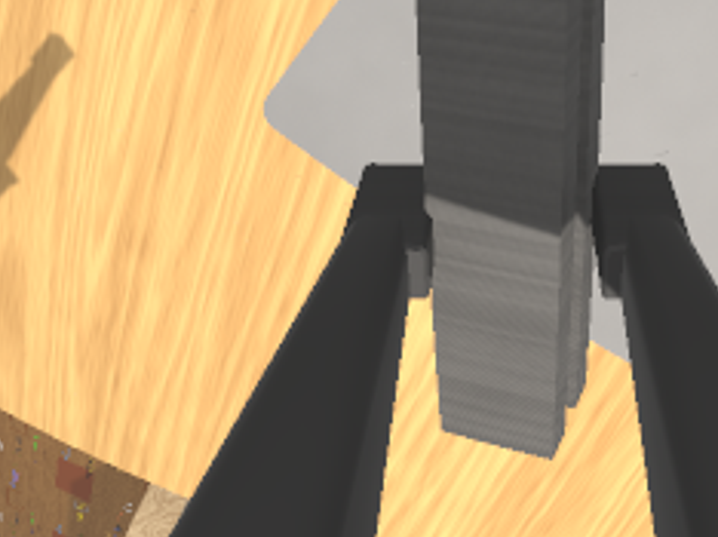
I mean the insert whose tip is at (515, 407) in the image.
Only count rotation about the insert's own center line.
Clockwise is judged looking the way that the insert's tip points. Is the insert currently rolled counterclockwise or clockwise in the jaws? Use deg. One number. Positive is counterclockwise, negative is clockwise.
-19.7
